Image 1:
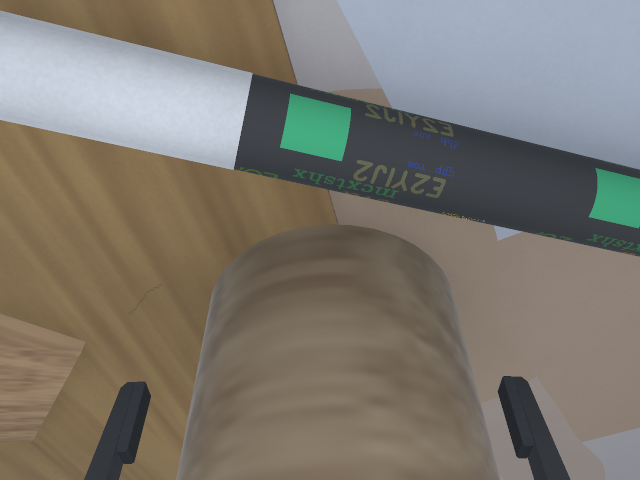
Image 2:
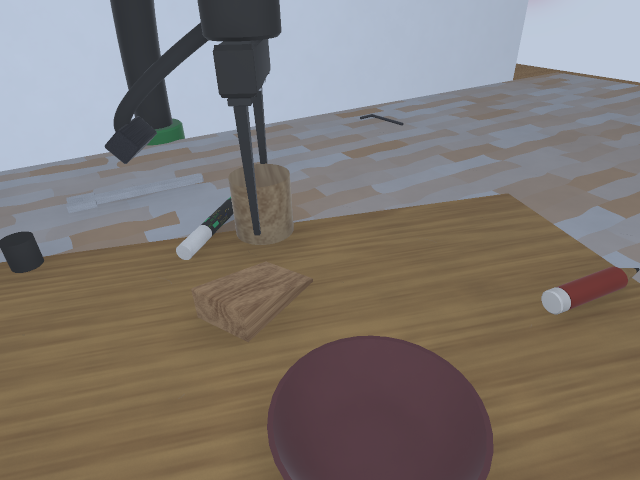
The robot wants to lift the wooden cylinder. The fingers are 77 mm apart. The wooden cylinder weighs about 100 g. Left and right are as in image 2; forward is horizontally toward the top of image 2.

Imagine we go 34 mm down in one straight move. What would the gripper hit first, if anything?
The table
